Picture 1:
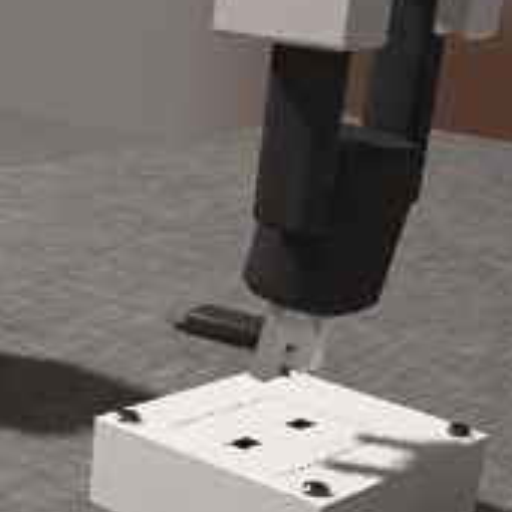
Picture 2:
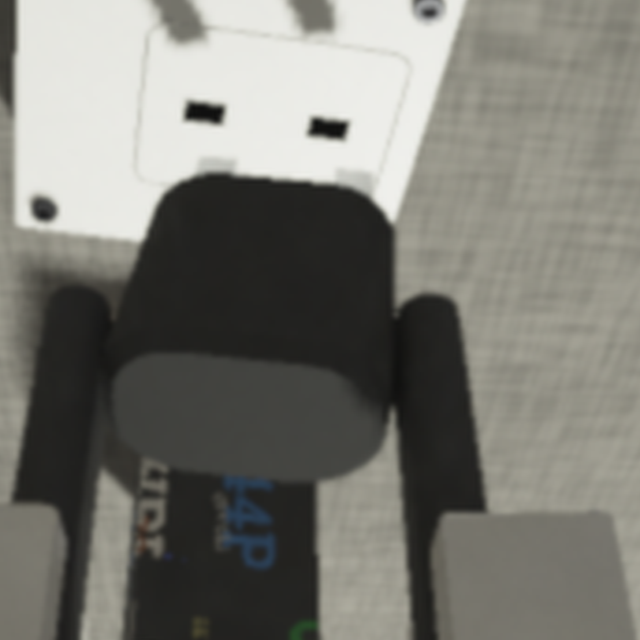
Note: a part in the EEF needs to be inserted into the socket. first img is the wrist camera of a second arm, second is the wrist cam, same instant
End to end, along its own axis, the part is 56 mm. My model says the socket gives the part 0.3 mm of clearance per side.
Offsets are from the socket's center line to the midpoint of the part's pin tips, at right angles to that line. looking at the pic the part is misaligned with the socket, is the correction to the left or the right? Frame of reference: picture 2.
to the left

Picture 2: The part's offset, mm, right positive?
3.3 mm

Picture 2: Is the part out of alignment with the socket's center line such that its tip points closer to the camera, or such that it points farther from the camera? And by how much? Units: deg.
8° farther

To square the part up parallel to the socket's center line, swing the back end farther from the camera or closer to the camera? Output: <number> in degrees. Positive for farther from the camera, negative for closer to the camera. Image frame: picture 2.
8

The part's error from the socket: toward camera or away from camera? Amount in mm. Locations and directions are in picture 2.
Toward camera, 2.2 mm.

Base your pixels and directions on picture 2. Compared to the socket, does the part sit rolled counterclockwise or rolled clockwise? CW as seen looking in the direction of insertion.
Counterclockwise

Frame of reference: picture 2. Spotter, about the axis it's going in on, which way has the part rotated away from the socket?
Counterclockwise

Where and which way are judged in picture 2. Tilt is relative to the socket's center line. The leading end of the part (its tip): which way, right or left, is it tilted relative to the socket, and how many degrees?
Right, 6°

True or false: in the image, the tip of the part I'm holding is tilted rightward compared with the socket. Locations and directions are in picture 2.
True
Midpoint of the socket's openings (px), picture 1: (273, 433)
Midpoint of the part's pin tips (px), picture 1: (284, 374)
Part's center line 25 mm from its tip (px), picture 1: (316, 270)
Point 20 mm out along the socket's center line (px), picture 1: (284, 353)
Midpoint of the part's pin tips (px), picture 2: (286, 171)
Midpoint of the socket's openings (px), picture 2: (266, 120)
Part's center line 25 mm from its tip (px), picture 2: (268, 266)
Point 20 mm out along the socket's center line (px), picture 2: (265, 197)
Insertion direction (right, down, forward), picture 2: [0.00, -0.71, 0.71]
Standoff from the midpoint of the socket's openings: 16.2 mm
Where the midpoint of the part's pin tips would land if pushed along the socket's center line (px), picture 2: (285, 110)
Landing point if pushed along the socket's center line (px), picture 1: (275, 439)

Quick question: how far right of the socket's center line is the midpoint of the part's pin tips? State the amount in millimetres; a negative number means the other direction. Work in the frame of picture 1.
0.6

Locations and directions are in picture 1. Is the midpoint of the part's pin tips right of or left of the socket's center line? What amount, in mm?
0.6 mm right
